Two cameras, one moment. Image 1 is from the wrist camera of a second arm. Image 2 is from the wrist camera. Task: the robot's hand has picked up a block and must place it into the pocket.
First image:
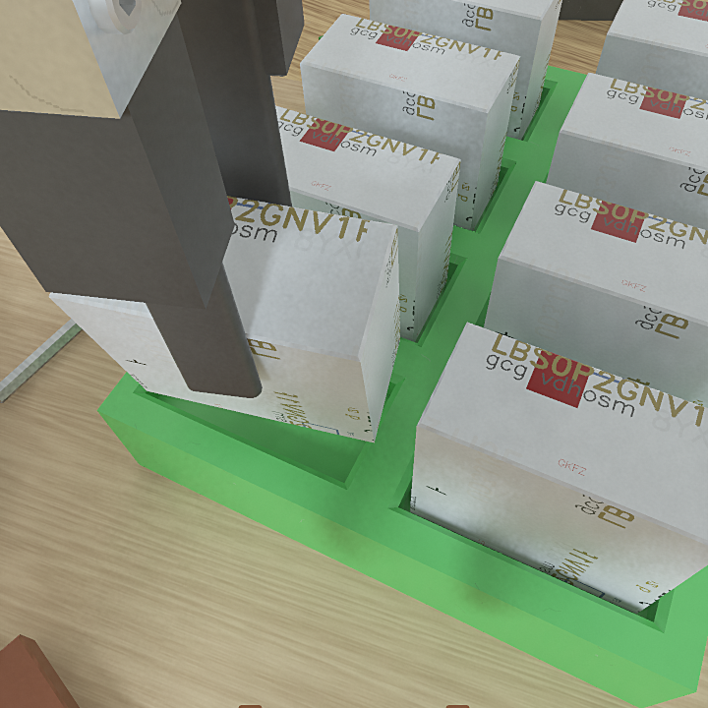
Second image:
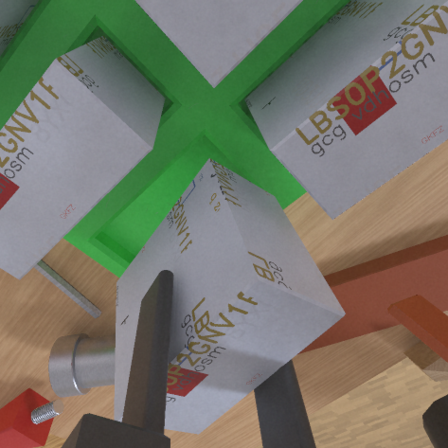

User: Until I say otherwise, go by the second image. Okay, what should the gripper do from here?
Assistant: Tilt the block's rear end 9 degrees left and 5 degrees towards the camera, pivoting on its leading end. Roll it 11 degrees clockwise, as seen from its rear end. Move the block 6.3 mm left and 2.8 mm away from the camera. Then push it straight in.
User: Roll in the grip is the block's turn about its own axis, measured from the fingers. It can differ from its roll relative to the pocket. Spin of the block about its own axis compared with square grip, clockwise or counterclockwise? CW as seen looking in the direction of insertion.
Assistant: clockwise
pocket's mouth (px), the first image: (268, 385)
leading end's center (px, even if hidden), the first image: (274, 365)
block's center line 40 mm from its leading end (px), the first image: (236, 286)
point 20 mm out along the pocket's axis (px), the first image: (256, 344)
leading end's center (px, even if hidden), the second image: (191, 240)
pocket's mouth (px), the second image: (175, 218)
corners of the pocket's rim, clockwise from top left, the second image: (93, 240), (204, 136), (262, 195), (151, 283)
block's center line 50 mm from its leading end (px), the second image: (222, 372)
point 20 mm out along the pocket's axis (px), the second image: (172, 248)
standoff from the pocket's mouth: 18.5 mm
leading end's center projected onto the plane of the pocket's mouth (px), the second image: (191, 213)
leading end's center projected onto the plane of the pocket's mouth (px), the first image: (284, 401)
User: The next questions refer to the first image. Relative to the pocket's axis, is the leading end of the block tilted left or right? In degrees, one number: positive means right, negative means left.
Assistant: +5
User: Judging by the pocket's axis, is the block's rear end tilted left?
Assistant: yes
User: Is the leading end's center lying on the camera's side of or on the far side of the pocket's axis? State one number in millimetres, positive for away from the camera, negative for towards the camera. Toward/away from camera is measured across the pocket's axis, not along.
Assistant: -6.4
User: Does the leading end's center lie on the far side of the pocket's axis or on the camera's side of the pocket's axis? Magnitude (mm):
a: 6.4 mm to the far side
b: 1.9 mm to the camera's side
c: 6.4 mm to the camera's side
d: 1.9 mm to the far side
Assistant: c
